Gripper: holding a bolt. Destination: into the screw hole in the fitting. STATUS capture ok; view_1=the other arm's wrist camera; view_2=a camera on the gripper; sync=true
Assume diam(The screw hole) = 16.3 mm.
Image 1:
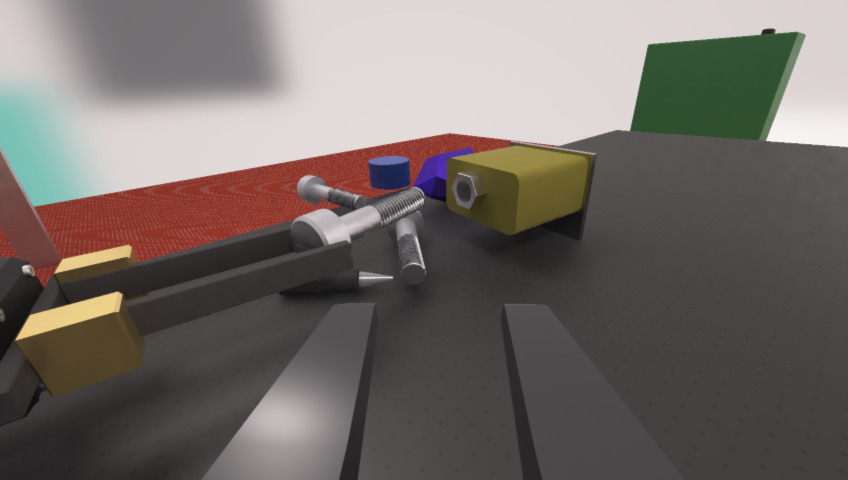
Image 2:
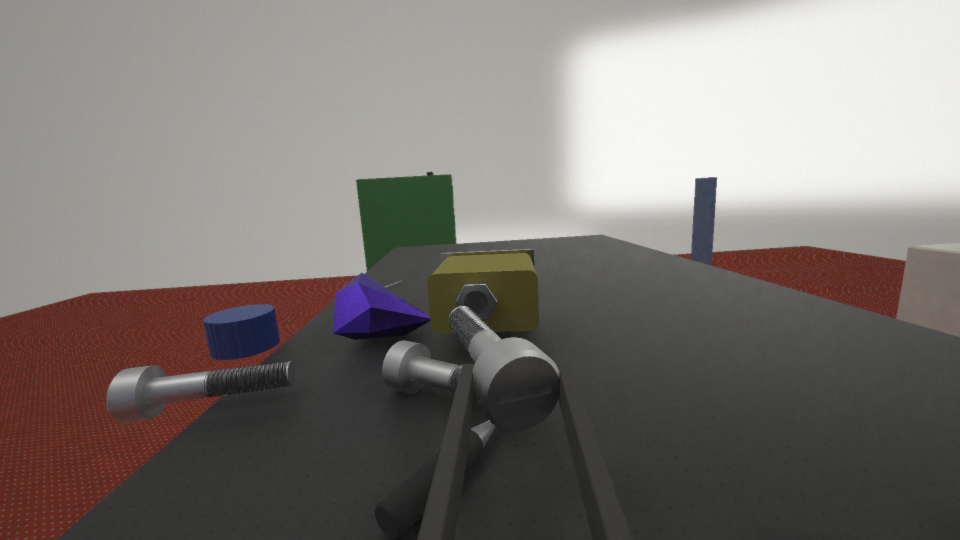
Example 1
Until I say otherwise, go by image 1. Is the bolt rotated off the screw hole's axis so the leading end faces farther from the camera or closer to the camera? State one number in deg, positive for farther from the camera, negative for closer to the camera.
20

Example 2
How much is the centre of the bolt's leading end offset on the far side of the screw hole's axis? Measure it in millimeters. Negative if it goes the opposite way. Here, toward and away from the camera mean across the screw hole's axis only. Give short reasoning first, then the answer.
Image 1: leading end at (416, 198), screw hole at (463, 191)
Image 2: leading end at (461, 318), screw hole at (476, 302)
Let g be the gap along the axis, d the offset away from image 1's camera, and s the offset downward in image 1
s ≈ -3.4 mm
In image 1 it looks 31.9 mm out along the axis: 0.79 g + 0.62 d + 0.01 s = 31.9
In image 2 it looks -5.5 mm across the axis (right is positive): -0.77 d + 0.64 s = -5.5
Solving: g = 37.0 mm, d = 4.3 mm
Final answer: 4.3
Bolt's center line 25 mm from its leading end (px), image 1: (393, 208)
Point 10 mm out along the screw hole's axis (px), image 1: (452, 194)
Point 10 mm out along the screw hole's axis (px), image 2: (474, 307)
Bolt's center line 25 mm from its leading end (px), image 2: (473, 332)
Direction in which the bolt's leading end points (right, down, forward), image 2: [-0.29, -0.17, 0.94]
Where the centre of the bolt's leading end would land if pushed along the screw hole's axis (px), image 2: (468, 300)
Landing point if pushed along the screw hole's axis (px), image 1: (459, 187)

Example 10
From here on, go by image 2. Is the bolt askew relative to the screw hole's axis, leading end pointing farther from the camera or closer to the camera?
Farther
